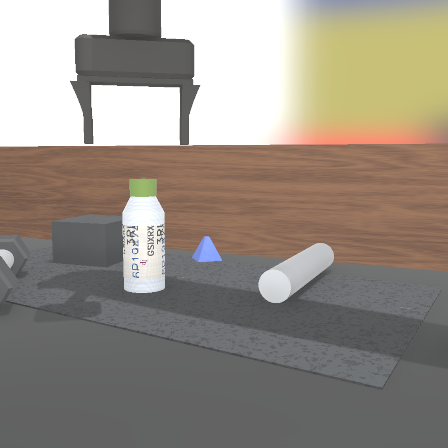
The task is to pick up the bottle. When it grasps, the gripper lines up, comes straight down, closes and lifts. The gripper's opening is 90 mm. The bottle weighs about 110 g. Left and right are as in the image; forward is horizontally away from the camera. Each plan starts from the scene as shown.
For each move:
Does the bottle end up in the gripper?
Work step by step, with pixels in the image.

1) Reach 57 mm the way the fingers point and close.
Open fingertips: [94, 199] and [180, 198]
Their height above the table: 97 mm
Way in: clear.
The fingers overlap it by 21 mm from their tips.
Width at the pads: 30 mm
Once gripped, the pads press on it about 15° from head-on.
Weight: about 110 g
Center of mass: [143, 241], 1 mm horizontally from the middle of where it's gripped
The pads can hold that.
Answer: Yes

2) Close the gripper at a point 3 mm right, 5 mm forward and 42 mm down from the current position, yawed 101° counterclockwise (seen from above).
Open fingertips: [133, 182] and [151, 186]
Their height above the table: 112 mm
Way in: clear.
The fingers overlap it by 5 mm from their tips.
Width at the pads: 27 mm
Once gripped, the pads press on it head-on.
Weight: about 110 g
Center of mass: [143, 241], 1 mm horizontally from the middle of where it's gripped
The pads can hold that.
Answer: Yes

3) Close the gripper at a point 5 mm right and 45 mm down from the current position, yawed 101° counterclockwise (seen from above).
Open fingertips: [134, 185] and [152, 190]
Their height above the table: 108 mm
Way in: clear.
The fingers overlap it by 9 mm from their tips.
Width at the pads: 27 mm
Once gripped, the pads press on it head-on.
Weight: about 110 g
Center of mass: [143, 241], 1 mm horizontally from the middle of where it's gripped
The pads can hold that.
Answer: Yes

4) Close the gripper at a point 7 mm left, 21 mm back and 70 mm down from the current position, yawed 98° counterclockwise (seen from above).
Open fingertips: [122, 209] and [135, 218]
Their height above the table: 84 mm
Way in: clear.
The fingers overlap it by 34 mm from their tips.
They meet a corner or a slope.
That's too steep for friction to hold.
Answer: No

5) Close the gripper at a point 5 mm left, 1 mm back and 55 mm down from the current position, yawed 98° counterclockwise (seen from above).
Open fingertips: [128, 193] and [140, 200]
Their height above the table: 99 mm
Way in: clear.
The fingers overlap it by 18 mm from their tips.
Width at the pads: 26 mm
Once gripped, the pads press on it about 10° from head-on.
Weight: about 110 g
Center of mass: [143, 241], 9 mm horizontally from the middle of where it's gripped
The pads can hold that.
Answer: Yes

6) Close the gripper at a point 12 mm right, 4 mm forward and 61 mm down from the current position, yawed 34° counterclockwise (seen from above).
Open fingertips: [114, 205] and [182, 200]
Their height above the table: 93 mm
Way in: clear.
The fingers overlap it by 25 mm from their tips.
Width at the pads: 33 mm
Once gripped, the pads press on it about 25° from head-on.
Weight: about 110 g
Center of mass: [143, 241], 4 mm horizontally from the middle of where it's gripped
The pads can hold that.
Answer: Yes
